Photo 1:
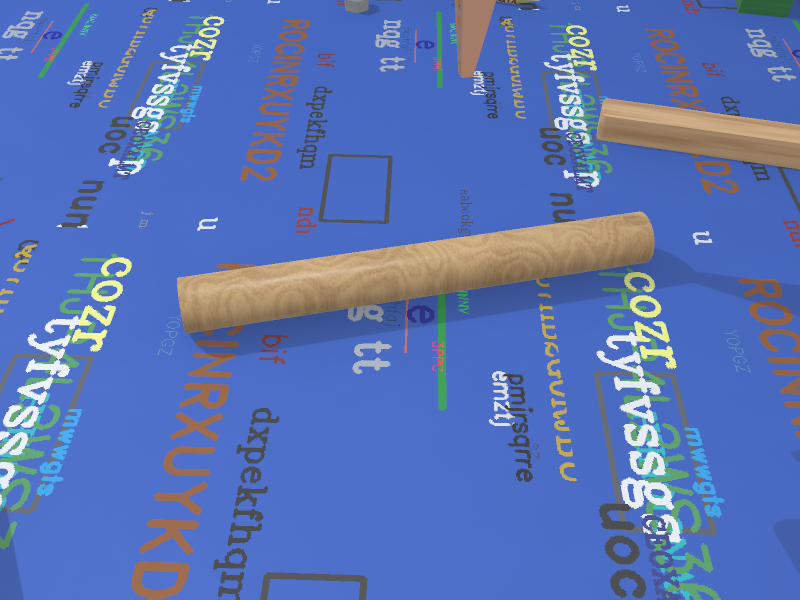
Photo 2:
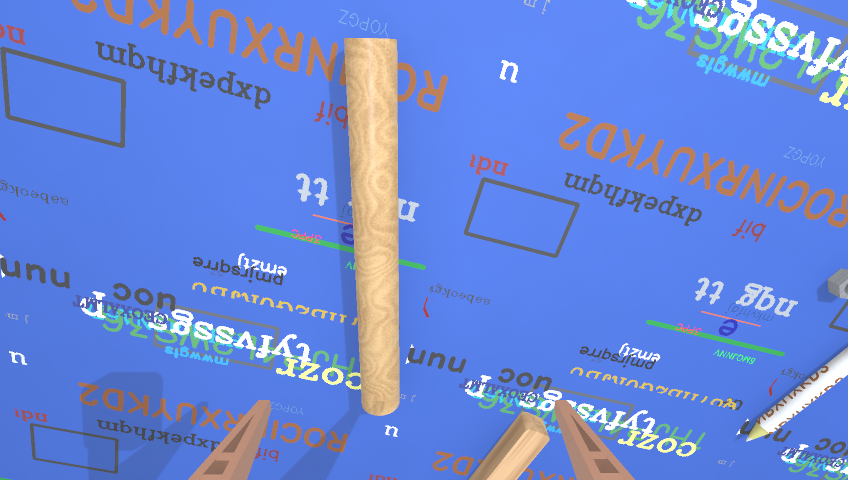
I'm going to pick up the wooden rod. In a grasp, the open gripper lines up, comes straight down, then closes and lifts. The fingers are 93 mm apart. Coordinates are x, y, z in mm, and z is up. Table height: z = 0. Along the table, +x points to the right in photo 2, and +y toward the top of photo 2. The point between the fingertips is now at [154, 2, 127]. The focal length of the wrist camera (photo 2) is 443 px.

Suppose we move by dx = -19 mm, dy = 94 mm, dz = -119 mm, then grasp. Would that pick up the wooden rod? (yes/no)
yes

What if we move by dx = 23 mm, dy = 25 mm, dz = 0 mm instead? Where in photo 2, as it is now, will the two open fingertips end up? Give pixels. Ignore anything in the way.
[334, 338] and [637, 339]

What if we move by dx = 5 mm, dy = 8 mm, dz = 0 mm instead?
[281, 385] and [571, 385]
